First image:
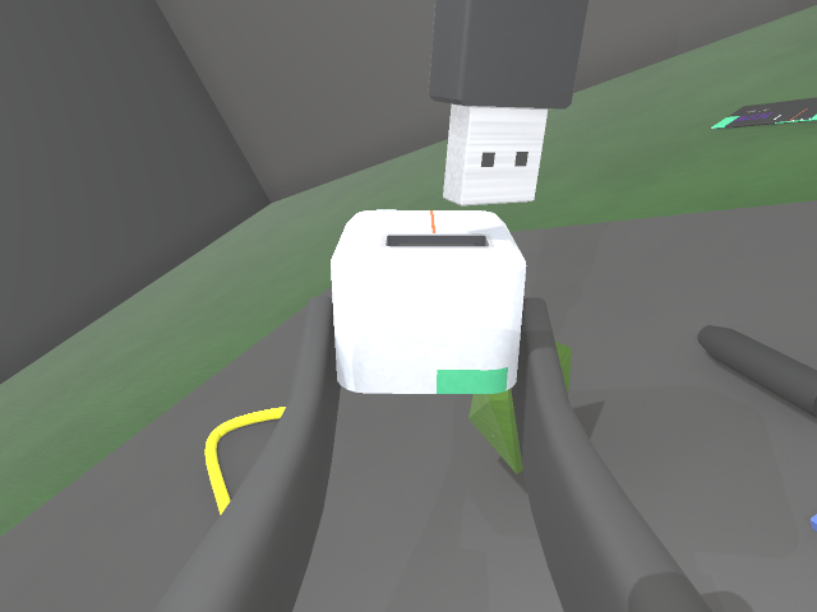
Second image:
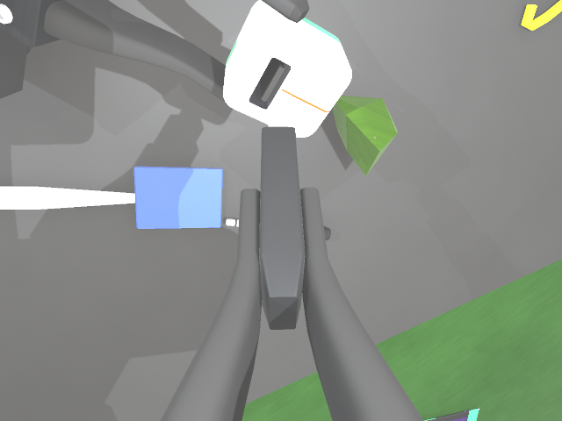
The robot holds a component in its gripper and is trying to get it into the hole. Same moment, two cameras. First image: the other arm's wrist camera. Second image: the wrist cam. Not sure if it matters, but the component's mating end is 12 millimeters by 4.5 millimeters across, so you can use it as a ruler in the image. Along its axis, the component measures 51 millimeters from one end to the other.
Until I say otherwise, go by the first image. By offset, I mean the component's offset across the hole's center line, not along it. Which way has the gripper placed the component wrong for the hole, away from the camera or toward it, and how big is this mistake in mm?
Away from the camera, 6.5 mm.

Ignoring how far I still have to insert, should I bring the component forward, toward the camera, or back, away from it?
I should bring it forward.

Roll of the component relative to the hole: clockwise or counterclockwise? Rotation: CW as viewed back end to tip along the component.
Counterclockwise

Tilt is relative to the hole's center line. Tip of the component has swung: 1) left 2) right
1

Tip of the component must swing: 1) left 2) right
2
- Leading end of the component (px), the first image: (488, 200)
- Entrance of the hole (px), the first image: (436, 240)
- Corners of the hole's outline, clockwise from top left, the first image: (387, 234), (485, 235), (489, 247), (385, 246)
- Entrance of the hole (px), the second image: (269, 84)
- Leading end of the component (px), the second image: (277, 126)
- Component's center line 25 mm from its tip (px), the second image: (279, 198)
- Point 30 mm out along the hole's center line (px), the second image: (274, 160)
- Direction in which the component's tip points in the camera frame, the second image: [-0.02, -0.75, 0.67]
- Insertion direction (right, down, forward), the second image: [-0.05, -0.70, 0.71]
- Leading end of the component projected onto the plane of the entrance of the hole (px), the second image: (276, 117)
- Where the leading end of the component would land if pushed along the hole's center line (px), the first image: (487, 228)
